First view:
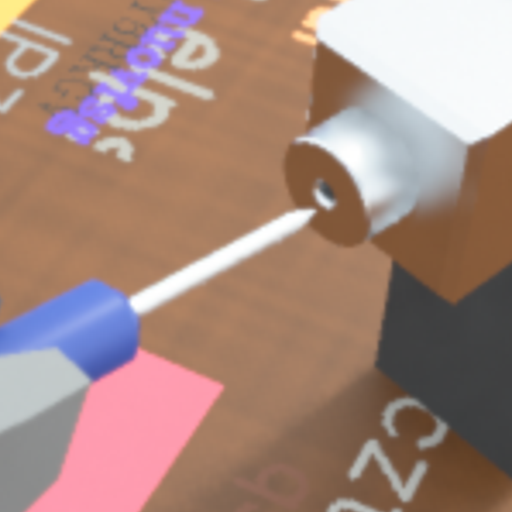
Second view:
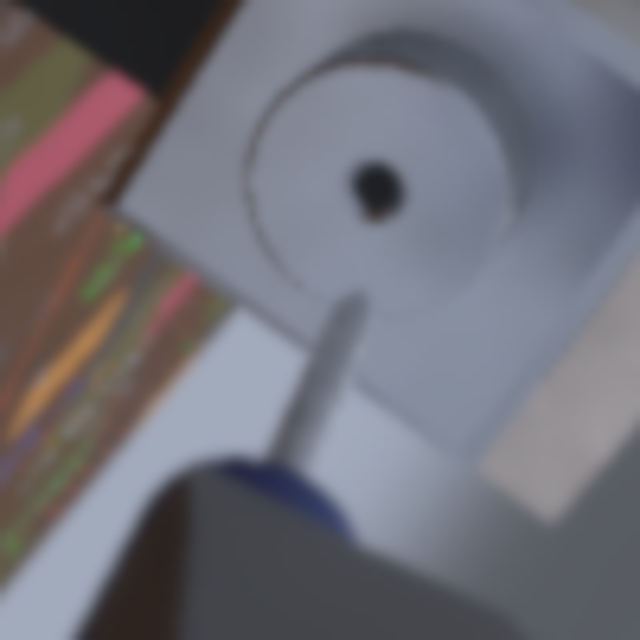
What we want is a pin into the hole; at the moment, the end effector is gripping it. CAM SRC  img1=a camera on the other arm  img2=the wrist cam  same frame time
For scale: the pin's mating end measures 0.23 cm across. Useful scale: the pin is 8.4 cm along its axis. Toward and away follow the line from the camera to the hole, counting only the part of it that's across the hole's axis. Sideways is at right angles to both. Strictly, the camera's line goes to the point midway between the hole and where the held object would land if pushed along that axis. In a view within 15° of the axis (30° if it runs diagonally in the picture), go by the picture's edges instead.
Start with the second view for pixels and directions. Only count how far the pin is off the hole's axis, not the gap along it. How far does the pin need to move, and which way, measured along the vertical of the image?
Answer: 4.2 mm toward the top

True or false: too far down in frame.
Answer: True

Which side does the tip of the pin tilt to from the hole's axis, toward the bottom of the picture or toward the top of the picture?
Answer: Up

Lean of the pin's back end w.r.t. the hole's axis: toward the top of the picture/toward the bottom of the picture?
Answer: Down

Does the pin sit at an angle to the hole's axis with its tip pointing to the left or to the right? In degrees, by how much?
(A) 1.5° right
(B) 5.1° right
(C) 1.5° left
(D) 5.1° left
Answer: D

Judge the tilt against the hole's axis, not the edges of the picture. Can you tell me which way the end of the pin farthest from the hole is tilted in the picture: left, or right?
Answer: Right

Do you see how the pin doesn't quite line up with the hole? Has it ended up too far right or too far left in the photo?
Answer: It's ended up too far right.

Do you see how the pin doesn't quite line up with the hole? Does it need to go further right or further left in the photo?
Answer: It needs to go further left.
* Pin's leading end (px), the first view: (313, 211)
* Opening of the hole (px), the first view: (324, 193)
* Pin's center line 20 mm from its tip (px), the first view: (187, 279)
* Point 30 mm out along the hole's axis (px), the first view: (133, 313)
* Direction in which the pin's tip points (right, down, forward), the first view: [0.71, -0.35, 0.61]
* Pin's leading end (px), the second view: (362, 292)
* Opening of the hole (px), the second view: (373, 191)
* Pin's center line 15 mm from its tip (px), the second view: (315, 403)
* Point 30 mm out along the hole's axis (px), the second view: (211, 360)
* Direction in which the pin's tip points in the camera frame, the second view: [0.21, -0.45, 0.87]
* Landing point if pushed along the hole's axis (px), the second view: (385, 265)
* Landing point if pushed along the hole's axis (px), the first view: (345, 191)
